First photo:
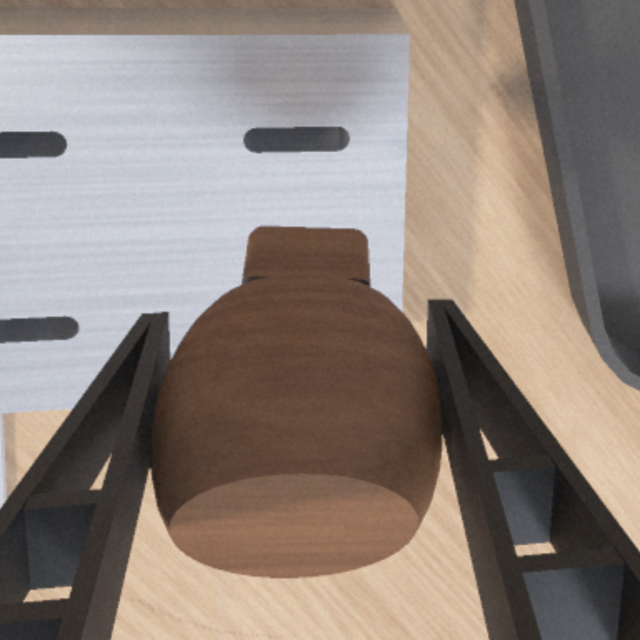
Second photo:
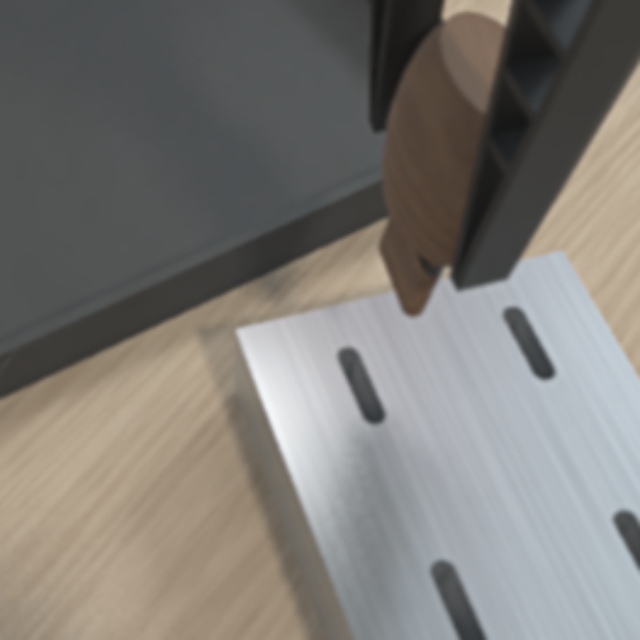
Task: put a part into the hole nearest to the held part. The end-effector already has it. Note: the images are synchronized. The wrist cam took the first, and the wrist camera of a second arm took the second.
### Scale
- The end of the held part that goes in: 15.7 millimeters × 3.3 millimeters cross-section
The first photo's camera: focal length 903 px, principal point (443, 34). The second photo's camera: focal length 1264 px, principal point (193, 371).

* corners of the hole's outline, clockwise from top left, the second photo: (333, 350), (355, 344), (389, 420), (366, 426)
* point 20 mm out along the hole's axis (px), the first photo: (296, 190)
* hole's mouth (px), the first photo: (297, 139)
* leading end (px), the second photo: (399, 279)
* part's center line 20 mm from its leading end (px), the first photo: (304, 343)
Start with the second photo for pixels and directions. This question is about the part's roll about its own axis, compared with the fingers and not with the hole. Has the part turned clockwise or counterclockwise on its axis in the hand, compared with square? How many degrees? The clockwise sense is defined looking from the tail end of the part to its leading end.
3° clockwise
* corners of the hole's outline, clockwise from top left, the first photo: (243, 127), (349, 126), (349, 151), (244, 153)
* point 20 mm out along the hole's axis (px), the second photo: (372, 314)
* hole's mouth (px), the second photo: (361, 384)
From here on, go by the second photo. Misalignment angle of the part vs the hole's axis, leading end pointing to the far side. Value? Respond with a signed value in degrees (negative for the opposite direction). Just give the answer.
-3
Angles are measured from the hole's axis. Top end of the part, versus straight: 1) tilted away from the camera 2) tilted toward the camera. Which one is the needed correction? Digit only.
2
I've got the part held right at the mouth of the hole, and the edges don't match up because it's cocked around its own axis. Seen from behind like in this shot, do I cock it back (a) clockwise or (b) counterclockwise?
b
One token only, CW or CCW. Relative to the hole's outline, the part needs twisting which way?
CCW
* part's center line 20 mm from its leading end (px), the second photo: (438, 191)
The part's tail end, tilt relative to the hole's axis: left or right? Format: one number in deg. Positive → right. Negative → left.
9
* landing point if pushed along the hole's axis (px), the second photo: (382, 371)
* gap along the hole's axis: 25.1 mm
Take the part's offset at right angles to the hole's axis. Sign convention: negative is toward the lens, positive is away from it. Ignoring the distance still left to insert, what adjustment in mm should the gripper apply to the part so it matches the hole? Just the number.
-3.6
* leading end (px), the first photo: (308, 237)
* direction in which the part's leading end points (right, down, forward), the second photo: [-0.15, 0.57, 0.81]
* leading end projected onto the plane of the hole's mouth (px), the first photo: (307, 165)
